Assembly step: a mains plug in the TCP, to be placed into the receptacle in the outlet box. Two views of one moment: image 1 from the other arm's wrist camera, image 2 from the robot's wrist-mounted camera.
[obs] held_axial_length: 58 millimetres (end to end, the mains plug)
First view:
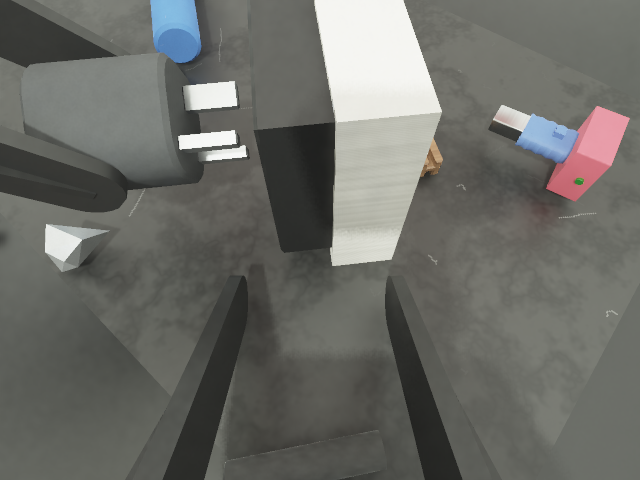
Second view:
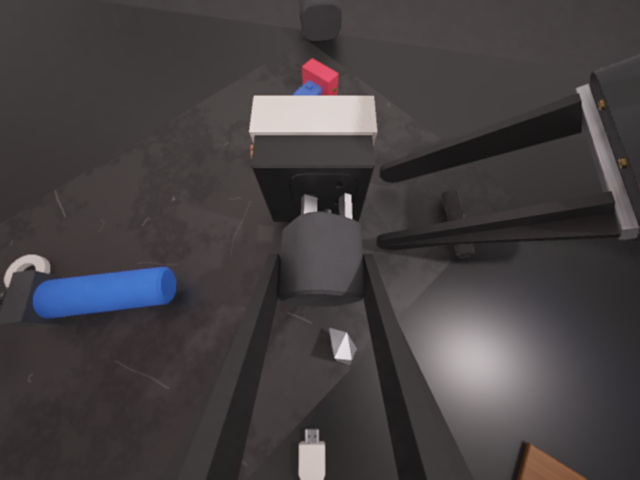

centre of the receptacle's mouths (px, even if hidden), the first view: (263, 130)
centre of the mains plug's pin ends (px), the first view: (240, 118)
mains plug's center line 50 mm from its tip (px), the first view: (88, 132)
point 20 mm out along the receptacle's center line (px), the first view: (205, 136)
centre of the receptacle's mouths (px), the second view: (323, 194)
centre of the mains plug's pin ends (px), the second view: (320, 200)
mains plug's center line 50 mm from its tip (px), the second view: (320, 285)
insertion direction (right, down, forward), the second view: [0.00, -0.92, 0.39]
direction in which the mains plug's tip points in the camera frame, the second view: [0.00, -0.92, 0.39]
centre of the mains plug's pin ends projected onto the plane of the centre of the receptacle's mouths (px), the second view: (320, 189)
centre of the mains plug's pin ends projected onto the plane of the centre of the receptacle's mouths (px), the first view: (261, 116)
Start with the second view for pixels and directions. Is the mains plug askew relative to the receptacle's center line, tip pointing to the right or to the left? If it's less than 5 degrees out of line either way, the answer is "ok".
ok
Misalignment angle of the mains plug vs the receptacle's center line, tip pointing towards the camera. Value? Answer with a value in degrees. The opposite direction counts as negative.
0
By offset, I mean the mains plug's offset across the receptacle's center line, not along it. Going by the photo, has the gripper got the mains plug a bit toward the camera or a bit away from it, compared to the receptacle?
A bit toward the camera, 5.2 mm.
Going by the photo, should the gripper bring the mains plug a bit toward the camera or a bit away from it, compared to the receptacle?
A bit away from the camera, 5.2 mm.
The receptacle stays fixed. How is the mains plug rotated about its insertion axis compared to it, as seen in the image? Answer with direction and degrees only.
clockwise 29 degrees
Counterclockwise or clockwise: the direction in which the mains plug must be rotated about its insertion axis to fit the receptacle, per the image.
counterclockwise
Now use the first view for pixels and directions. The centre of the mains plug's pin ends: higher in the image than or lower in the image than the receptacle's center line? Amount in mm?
higher, 4.8 mm
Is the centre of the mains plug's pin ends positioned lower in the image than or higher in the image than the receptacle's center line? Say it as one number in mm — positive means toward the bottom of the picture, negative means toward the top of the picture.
-4.8
